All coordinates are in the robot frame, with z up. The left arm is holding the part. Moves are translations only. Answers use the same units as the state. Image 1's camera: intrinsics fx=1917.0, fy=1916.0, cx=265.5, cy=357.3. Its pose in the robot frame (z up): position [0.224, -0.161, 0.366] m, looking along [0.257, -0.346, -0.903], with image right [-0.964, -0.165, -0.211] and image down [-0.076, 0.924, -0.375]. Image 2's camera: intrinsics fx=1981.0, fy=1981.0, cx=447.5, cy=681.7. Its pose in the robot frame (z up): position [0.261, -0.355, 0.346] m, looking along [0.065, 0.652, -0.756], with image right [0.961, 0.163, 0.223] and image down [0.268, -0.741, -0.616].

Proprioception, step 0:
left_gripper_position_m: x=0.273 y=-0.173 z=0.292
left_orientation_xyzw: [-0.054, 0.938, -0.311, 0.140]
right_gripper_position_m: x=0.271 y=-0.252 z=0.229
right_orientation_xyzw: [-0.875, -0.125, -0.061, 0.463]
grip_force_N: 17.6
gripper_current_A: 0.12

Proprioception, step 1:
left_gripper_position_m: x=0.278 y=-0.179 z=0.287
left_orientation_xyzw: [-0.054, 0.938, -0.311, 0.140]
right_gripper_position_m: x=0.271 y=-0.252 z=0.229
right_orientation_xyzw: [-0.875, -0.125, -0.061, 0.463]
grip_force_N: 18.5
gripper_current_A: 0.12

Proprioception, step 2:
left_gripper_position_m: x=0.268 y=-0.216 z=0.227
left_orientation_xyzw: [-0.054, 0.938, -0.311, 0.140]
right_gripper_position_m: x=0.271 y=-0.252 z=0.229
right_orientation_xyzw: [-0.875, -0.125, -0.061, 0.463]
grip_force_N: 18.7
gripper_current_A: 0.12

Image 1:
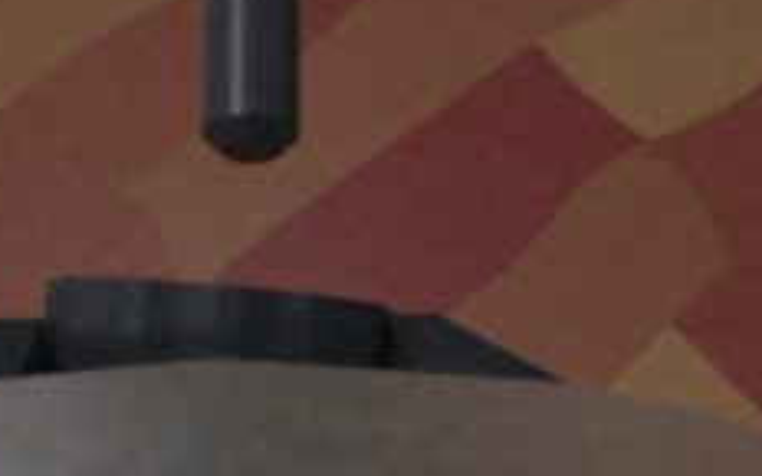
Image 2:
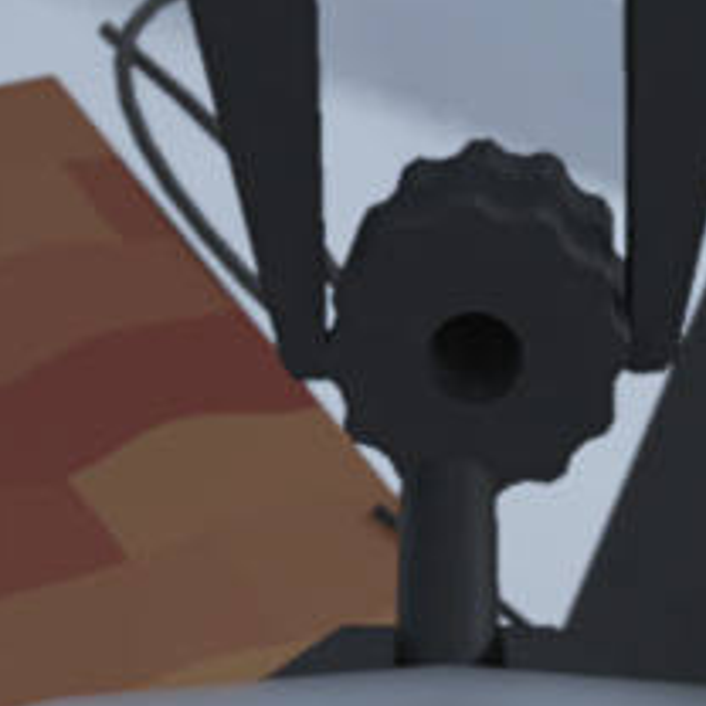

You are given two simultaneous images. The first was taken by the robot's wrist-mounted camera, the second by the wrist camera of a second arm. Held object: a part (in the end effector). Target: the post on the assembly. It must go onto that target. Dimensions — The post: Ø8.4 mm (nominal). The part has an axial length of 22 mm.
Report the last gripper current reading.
0.12 A
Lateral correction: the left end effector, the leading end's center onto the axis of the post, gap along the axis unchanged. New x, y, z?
x=0.266 y=-0.217 z=0.224
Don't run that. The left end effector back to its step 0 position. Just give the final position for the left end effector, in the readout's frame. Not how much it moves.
x=0.273 y=-0.173 z=0.292
